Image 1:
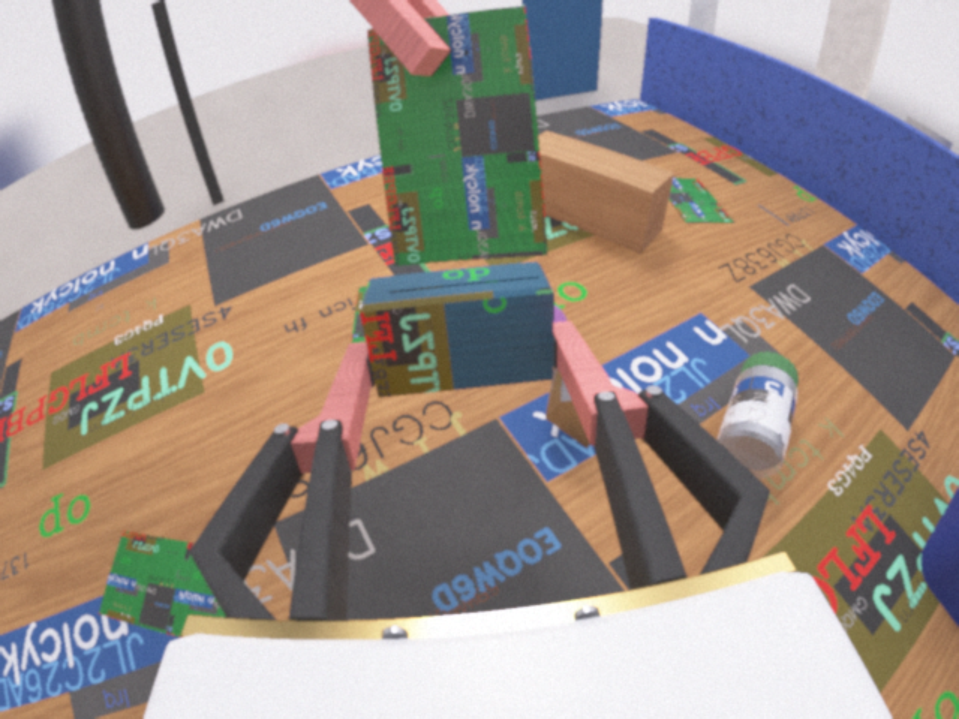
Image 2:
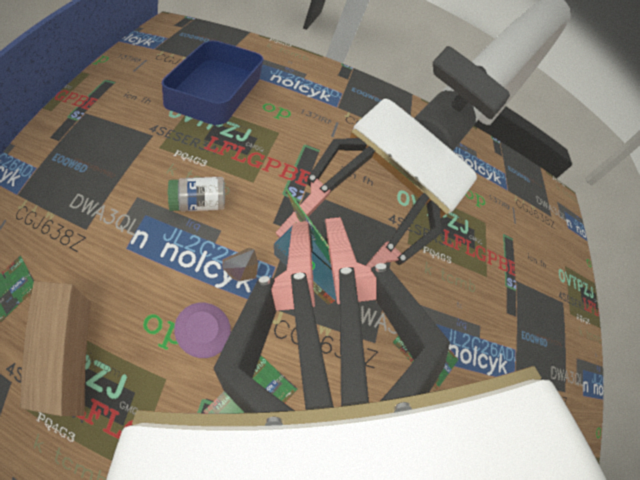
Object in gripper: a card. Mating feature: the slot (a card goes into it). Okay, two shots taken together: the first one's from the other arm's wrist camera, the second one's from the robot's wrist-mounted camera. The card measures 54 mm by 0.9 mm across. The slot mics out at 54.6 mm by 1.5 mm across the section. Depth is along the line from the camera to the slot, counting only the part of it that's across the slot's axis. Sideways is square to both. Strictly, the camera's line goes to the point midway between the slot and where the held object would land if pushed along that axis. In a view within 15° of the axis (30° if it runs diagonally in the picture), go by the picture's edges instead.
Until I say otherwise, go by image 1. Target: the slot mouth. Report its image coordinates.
[463, 284]
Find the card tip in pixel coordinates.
[469, 260]
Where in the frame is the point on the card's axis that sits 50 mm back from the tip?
[454, 115]
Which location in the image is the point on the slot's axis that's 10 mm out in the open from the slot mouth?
[461, 258]
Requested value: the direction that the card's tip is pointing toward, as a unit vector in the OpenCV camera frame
[0.10, 0.92, 0.37]
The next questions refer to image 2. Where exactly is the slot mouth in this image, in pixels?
[315, 254]
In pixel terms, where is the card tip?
[317, 245]
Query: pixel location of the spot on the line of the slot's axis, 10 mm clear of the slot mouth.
[316, 251]
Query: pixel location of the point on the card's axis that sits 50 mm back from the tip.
[316, 236]
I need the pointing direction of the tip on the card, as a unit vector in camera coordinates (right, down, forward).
[0.02, 0.12, 0.99]
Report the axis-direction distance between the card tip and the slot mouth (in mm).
10.7 mm
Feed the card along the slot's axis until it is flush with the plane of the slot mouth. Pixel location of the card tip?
[316, 248]
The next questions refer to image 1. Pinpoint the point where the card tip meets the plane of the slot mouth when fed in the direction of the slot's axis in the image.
[471, 288]
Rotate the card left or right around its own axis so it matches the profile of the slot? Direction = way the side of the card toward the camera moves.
right
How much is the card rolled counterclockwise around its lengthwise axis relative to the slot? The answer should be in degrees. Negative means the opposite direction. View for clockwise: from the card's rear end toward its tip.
-12
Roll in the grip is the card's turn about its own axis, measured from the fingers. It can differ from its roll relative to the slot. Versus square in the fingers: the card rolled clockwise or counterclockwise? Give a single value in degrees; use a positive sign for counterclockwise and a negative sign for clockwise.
29
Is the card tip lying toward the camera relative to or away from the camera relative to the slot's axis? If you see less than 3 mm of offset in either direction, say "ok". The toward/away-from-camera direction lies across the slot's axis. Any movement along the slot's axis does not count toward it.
toward
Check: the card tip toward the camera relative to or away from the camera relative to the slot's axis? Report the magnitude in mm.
toward, 3.8 mm
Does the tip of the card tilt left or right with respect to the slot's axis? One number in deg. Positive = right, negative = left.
1
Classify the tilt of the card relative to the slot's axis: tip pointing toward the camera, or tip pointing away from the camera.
toward
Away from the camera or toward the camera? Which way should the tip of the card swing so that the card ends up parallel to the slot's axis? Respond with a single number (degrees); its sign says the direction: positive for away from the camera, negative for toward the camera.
12
